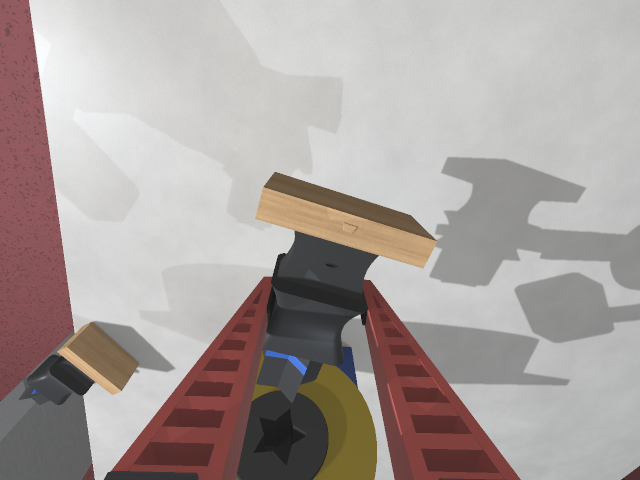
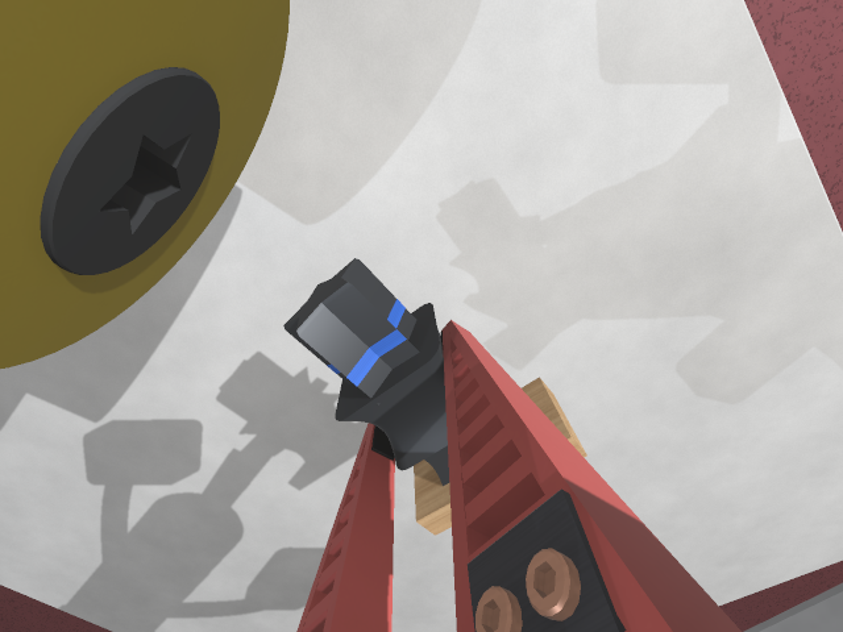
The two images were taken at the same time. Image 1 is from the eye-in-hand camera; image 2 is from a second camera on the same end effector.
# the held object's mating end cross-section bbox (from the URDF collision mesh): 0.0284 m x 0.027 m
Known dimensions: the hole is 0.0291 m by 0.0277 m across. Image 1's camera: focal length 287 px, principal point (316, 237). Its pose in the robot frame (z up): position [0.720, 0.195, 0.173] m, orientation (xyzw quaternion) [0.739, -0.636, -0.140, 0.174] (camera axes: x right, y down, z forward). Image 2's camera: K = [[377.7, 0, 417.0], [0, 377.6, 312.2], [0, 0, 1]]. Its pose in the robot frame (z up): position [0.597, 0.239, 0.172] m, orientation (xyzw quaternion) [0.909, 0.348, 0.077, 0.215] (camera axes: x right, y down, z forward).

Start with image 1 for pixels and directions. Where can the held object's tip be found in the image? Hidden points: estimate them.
(284, 374)
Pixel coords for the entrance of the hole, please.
(279, 434)
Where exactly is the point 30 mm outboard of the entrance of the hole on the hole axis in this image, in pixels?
(278, 397)
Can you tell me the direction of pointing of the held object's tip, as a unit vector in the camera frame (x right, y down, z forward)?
[-0.31, 0.88, 0.36]
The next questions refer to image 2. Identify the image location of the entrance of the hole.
(152, 181)
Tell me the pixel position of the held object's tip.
(319, 295)
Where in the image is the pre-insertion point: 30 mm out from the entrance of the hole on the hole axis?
(270, 254)
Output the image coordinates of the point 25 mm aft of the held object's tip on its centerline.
(382, 354)
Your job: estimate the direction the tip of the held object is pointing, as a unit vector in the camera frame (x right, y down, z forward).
[-0.63, -0.67, -0.39]
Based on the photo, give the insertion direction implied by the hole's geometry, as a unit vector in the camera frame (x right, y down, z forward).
[-0.82, -0.52, -0.25]
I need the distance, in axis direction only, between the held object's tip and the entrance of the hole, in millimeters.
45.5
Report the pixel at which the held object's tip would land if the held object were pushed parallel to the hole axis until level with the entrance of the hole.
(149, 191)
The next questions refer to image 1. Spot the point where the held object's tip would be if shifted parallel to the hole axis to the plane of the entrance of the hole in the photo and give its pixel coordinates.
(285, 433)
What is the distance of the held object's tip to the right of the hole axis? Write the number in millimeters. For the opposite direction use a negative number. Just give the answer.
2.8
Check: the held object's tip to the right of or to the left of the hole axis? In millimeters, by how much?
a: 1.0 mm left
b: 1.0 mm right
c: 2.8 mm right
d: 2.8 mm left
c
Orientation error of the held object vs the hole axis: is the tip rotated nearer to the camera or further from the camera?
Nearer
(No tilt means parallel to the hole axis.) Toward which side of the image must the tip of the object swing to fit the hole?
Right
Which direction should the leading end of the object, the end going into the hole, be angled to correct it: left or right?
right
